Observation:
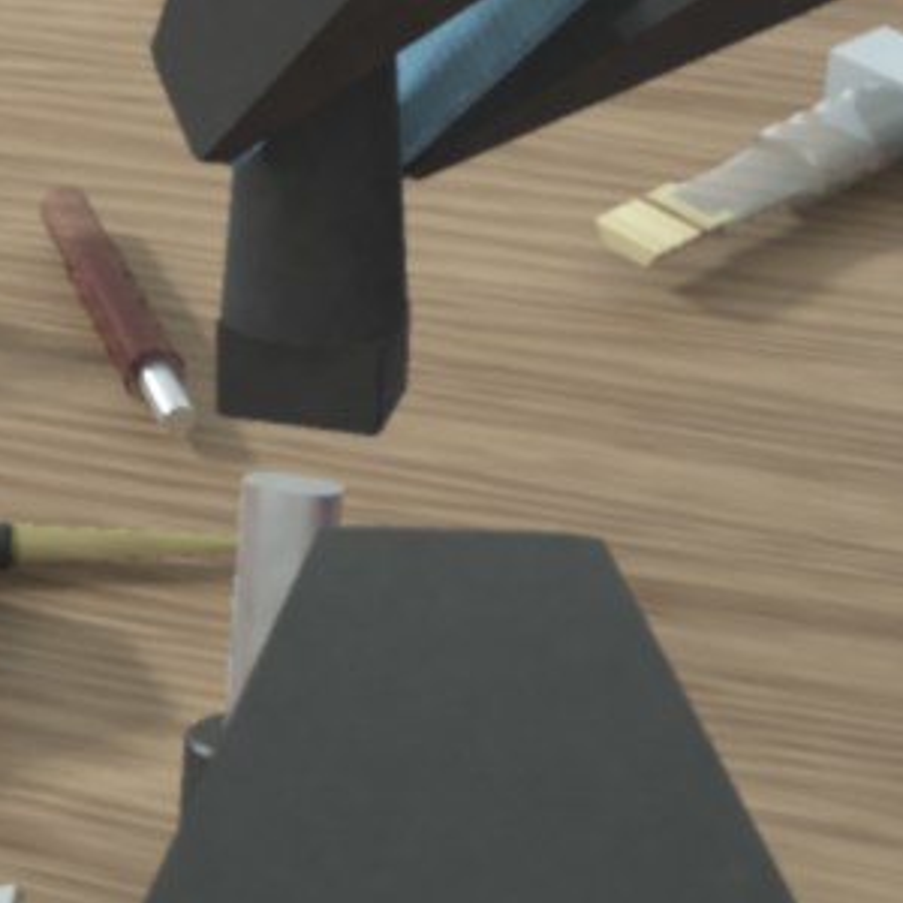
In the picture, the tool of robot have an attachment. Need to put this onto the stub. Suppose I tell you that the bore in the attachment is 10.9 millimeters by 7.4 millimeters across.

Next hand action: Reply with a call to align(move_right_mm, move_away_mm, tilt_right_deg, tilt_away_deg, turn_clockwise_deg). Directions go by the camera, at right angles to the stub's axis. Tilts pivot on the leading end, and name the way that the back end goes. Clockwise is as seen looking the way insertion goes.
align(-1.2, -1.0, 3, 11, 2)
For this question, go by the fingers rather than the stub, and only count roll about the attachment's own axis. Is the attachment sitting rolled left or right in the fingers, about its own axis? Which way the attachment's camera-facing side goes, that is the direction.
right
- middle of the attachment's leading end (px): (312, 401)
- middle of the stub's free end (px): (293, 483)
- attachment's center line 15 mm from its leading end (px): (315, 256)
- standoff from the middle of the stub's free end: 8.1 mm
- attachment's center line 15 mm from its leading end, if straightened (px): (325, 249)
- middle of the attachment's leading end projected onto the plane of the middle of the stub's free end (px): (306, 481)
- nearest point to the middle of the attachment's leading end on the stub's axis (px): (299, 403)
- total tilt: 12 degrees
